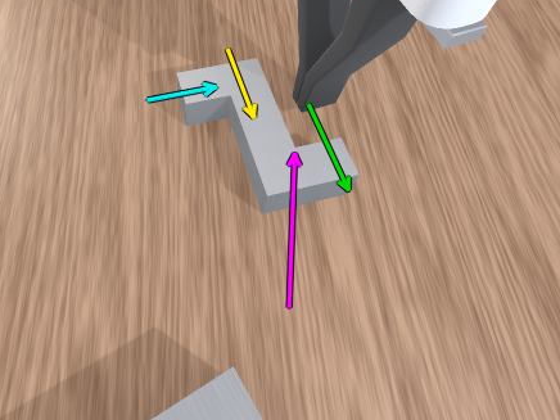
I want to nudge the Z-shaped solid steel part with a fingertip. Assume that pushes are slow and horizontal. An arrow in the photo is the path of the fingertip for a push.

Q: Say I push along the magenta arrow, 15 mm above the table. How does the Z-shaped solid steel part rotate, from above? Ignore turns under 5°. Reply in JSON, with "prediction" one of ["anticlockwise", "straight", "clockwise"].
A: {"prediction": "anticlockwise"}
